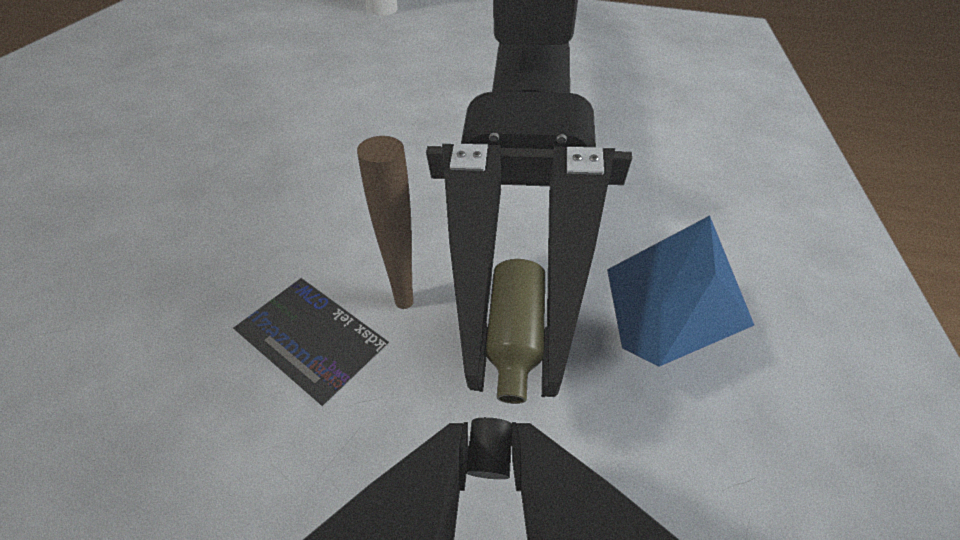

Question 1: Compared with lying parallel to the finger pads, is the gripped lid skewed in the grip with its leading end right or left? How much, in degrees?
5° right
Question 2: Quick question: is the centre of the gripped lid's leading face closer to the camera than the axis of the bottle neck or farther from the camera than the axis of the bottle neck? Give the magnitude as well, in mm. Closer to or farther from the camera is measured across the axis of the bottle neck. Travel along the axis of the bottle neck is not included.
1.6 mm closer
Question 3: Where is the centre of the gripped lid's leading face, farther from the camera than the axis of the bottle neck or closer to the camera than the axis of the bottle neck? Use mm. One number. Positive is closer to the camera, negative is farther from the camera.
1.6
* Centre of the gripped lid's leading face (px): (492, 422)
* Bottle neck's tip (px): (511, 399)
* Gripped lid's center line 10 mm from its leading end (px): (489, 451)
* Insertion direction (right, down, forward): [0.10, -0.84, 0.53]
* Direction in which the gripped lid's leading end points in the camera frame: [0.10, -0.84, 0.53]
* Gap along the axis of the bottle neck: 9.7 mm
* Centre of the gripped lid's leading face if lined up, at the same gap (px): (509, 425)
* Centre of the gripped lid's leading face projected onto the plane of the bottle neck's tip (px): (494, 396)
